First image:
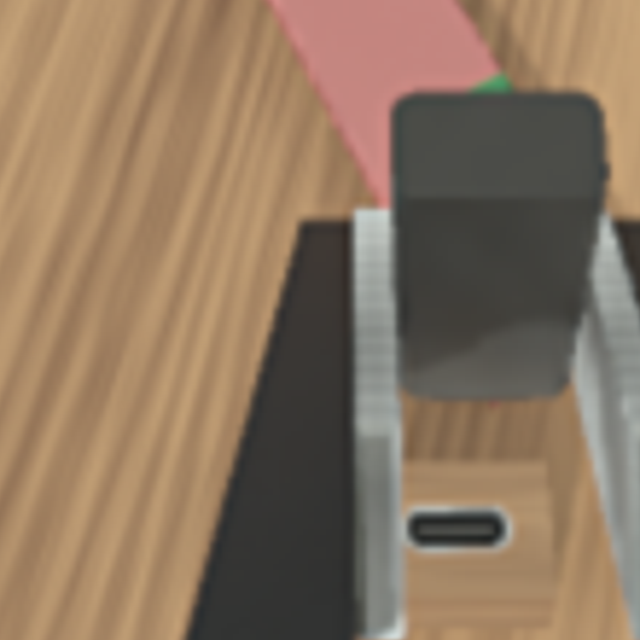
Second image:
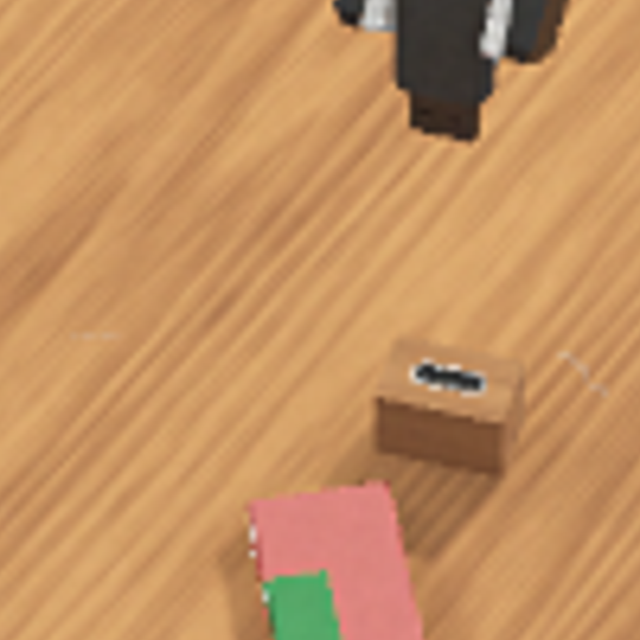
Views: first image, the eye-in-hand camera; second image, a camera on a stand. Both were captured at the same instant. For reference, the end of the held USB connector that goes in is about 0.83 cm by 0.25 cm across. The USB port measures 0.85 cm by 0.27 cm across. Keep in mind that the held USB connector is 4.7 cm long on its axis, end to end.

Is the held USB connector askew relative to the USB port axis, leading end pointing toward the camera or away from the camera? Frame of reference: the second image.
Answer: Toward
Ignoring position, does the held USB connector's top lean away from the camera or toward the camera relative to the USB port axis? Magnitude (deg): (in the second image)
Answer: 4 degrees away
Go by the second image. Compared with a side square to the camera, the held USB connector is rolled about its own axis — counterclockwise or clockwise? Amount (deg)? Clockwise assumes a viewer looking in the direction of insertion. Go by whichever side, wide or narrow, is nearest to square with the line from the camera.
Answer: Unclear from this view: probably between 26 degrees clockwise and 3 degrees counterclockwise. A closer look or another angle would help.
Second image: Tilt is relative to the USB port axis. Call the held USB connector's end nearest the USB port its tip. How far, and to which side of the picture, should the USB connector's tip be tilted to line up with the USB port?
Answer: 2° to the right
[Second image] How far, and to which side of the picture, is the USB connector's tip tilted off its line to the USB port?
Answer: 2° to the left
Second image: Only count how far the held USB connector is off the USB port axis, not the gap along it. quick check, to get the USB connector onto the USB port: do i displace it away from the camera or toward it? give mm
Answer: toward the camera, 1 mm
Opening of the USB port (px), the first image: [456, 528]
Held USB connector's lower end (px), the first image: [479, 383]
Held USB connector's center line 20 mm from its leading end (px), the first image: [486, 299]
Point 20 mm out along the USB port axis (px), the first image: [463, 453]
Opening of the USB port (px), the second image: [449, 378]
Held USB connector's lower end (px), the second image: [443, 131]
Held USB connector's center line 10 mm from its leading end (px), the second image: [445, 63]
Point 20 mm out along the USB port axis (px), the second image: [446, 263]
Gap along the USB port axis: 40 mm
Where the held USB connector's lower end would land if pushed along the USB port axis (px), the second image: [448, 369]
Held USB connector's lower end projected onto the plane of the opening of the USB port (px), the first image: [463, 546]
